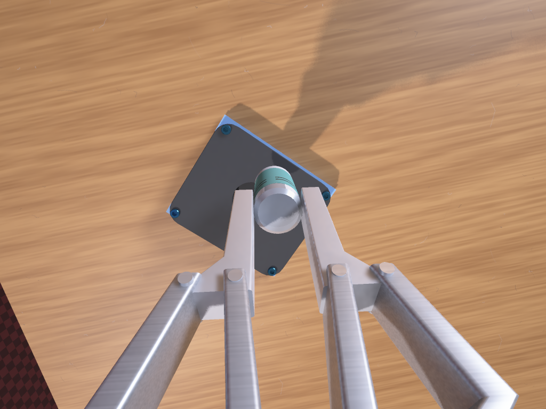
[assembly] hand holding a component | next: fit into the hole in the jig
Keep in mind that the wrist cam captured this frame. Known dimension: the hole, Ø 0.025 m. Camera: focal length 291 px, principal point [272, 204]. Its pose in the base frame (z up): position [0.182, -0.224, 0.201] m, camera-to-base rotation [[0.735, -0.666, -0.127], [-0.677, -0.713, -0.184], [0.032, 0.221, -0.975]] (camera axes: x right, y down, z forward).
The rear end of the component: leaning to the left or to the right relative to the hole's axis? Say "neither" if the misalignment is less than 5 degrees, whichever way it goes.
neither
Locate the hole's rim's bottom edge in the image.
[251, 219]
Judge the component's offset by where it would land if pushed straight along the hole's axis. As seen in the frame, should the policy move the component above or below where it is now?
Below
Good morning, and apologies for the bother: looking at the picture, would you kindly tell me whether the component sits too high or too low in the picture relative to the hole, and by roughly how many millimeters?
Too high, by 14.3 mm
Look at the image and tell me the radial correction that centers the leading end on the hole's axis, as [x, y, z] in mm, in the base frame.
[-20.1, -0.9, 0.0]
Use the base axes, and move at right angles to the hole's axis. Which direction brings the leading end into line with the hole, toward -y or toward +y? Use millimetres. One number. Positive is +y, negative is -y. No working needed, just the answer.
-0.9
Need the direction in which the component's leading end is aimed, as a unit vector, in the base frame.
[0.08, 0.10, -0.99]
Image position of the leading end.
[273, 183]
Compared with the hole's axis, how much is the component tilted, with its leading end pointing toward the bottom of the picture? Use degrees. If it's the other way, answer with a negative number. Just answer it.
-8
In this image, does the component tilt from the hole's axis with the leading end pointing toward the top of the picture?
Yes
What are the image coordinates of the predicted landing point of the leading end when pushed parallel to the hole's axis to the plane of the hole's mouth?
[272, 179]
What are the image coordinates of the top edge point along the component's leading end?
[273, 168]
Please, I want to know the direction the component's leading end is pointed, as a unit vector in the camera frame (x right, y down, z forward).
[-0.04, -0.35, 0.94]
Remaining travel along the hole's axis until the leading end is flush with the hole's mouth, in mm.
Hard to tell from nearly end-on: about 5 to 25 mm. A look from the side would help.
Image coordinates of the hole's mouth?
[251, 201]
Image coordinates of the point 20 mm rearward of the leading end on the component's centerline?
[275, 194]
